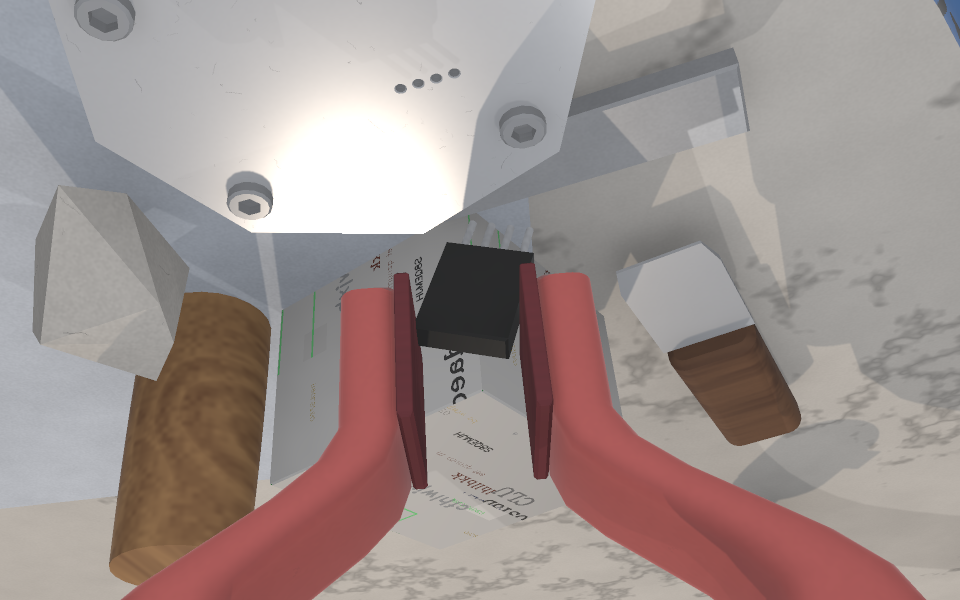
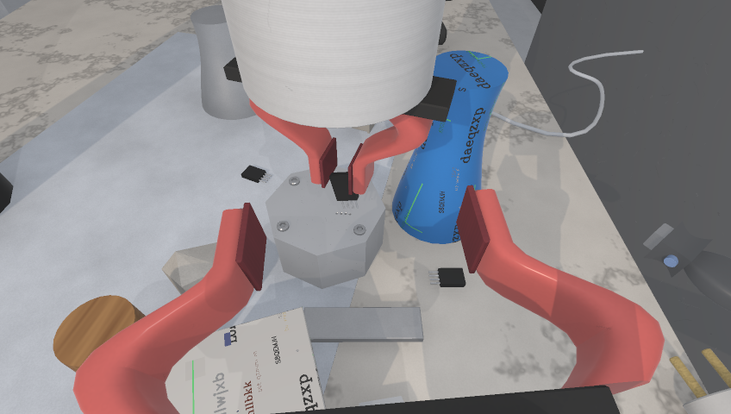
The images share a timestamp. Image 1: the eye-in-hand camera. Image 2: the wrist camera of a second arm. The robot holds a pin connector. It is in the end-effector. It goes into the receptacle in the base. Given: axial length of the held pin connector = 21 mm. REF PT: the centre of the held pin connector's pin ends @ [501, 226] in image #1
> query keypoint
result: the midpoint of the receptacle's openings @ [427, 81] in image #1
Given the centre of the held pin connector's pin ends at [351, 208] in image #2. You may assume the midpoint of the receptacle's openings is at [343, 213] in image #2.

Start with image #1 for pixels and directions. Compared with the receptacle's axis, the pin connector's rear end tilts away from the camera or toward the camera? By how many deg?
10° toward
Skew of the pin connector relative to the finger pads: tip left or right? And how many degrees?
18° right
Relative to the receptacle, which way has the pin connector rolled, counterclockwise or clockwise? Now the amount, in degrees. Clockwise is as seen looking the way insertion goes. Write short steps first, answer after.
Across its tip, its midline runs from [469, 222] to [533, 230]
Matched to the receptacle, that would run from [471, 228] to [532, 224]
So it's rolled about 13° clockwise
Answer: 13° clockwise
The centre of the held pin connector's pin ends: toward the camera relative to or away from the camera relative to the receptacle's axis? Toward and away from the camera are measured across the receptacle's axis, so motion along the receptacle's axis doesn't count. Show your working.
Image #1: tip at [501, 226], receptacle at [427, 81]
Image #2: tip at [351, 208], receptacle at [343, 213]
Let g be the gap along the axis, d the offset away from image #1's camera, and s the offset to the right in image #1
s ≈ 8.1 mm
In image #1 it looks 18.9 mm out along the axis: 0.65 g + 0.76 d - 0.04 s = 18.9
In image #2 it looks 2.6 mm out along the axis: 0.65 g - 0.71 d - 0.27 s = 2.6
Solving: g = 18.1 mm, d = 9.8 mm
Answer: away
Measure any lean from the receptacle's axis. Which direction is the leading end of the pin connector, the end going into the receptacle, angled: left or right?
right
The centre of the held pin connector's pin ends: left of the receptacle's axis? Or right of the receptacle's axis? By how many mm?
8.1 mm right
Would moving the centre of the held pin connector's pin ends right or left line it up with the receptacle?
left
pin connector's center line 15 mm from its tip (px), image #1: [473, 307]
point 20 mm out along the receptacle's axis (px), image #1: [433, 191]
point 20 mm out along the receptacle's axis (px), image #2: [342, 189]
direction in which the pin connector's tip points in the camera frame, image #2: [0.23, 0.80, 0.55]
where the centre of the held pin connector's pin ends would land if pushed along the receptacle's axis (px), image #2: [351, 229]
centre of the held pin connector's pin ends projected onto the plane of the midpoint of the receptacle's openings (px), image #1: [490, 129]
